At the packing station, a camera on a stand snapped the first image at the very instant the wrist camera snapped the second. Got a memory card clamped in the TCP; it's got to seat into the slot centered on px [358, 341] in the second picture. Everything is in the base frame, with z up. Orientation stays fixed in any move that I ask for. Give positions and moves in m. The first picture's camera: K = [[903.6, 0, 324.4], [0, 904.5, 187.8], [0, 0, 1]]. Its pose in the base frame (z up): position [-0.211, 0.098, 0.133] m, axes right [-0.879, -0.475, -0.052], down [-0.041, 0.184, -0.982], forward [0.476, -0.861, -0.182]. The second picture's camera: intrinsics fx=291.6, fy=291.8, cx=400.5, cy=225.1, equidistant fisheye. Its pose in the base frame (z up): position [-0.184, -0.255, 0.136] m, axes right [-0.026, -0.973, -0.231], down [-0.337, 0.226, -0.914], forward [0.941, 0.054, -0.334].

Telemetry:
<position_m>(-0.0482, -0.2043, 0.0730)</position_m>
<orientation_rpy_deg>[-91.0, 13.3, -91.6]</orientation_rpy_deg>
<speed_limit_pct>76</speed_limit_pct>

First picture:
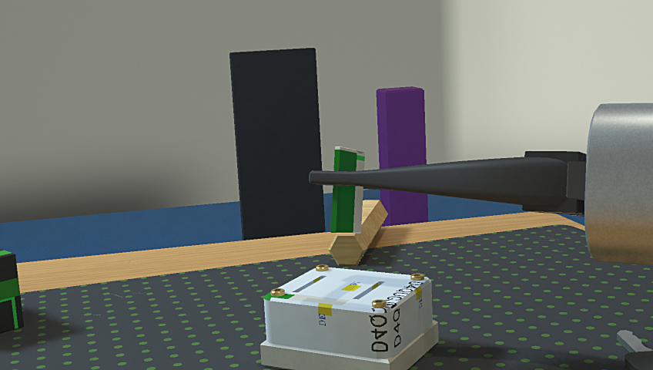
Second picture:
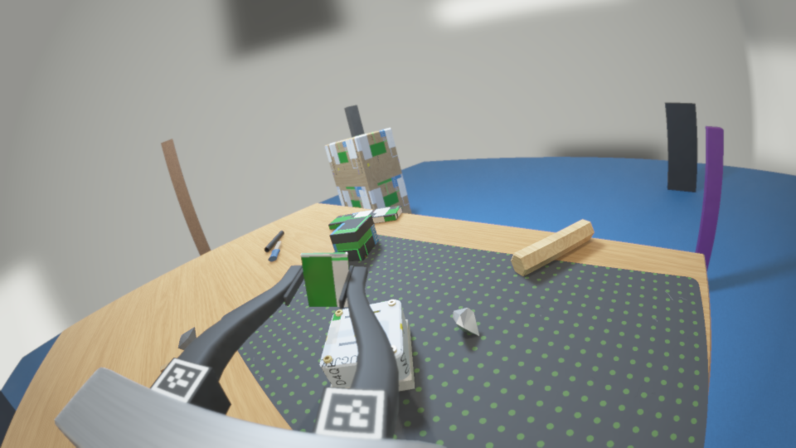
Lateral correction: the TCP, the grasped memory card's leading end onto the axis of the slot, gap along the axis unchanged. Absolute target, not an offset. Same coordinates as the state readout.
(-0.0525, -0.2132, 0.0730)
